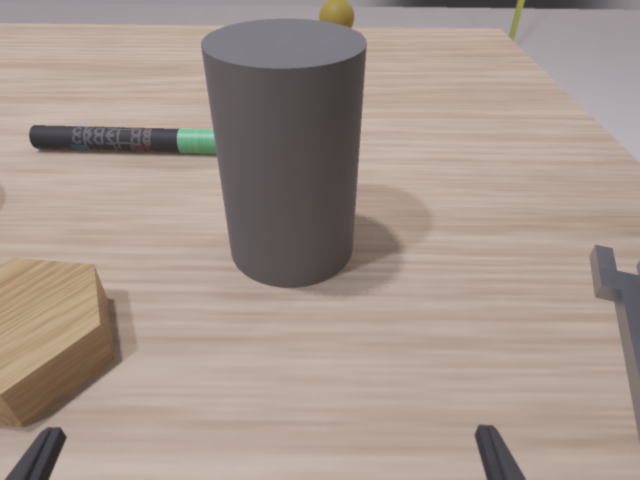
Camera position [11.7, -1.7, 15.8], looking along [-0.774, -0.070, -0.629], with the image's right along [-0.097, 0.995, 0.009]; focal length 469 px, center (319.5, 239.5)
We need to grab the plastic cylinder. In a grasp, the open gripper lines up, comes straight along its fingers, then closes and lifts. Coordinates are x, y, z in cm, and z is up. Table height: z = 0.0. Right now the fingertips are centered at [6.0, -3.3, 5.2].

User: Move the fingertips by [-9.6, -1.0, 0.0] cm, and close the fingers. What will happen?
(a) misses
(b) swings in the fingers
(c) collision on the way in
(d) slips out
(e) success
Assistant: a

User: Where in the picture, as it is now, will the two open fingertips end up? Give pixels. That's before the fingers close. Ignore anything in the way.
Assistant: [165, 201] and [411, 201]

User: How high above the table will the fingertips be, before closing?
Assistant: 5.2 cm
